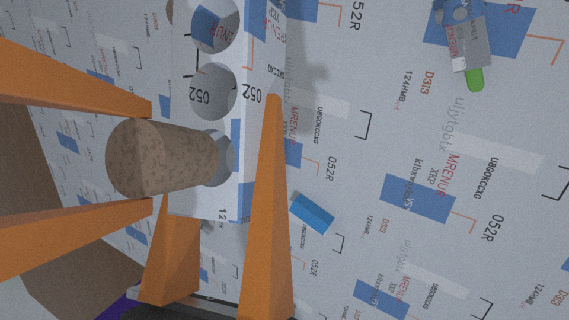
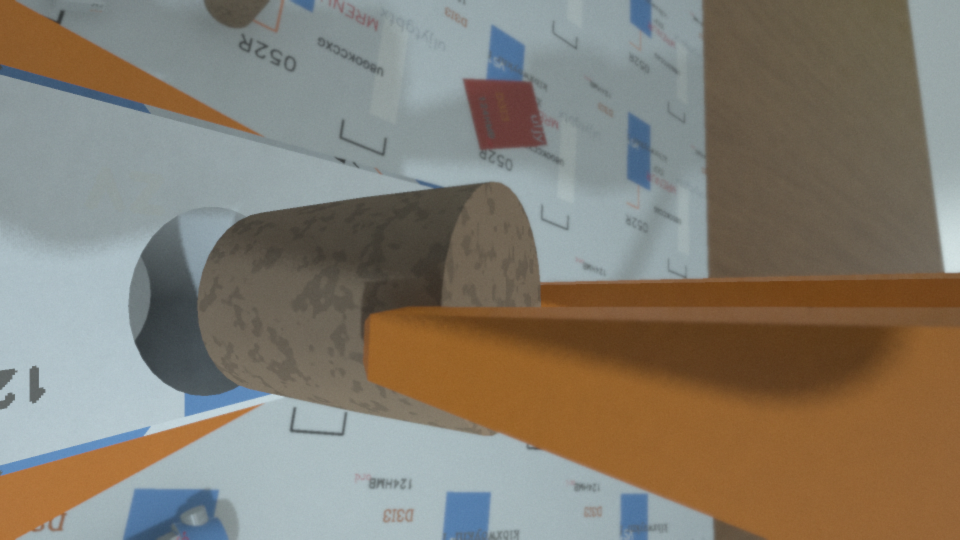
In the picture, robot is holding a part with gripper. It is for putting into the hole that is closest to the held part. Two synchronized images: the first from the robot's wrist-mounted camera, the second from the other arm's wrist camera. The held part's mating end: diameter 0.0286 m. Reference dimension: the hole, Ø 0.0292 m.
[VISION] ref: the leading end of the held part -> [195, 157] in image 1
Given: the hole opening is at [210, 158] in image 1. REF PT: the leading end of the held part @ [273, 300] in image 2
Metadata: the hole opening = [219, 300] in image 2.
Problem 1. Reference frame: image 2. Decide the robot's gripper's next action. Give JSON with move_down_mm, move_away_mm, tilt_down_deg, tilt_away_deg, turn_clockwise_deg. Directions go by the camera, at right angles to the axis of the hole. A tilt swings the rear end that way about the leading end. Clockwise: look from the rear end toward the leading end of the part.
{"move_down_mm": 0.2, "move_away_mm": -0.1, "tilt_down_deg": 0, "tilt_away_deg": 0, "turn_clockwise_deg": 0}
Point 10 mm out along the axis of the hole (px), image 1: [197, 158]
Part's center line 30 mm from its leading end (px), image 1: [146, 158]
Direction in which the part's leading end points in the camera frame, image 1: [0.40, -0.01, 0.92]
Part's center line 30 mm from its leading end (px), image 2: [453, 305]
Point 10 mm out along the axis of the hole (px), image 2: [267, 302]
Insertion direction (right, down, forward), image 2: [-0.91, 0.00, 0.42]
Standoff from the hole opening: 11.0 mm
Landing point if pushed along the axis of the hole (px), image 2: [219, 299]
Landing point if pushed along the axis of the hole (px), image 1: [209, 157]

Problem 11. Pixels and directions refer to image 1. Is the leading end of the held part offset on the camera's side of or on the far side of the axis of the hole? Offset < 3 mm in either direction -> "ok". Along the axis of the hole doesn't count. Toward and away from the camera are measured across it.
ok
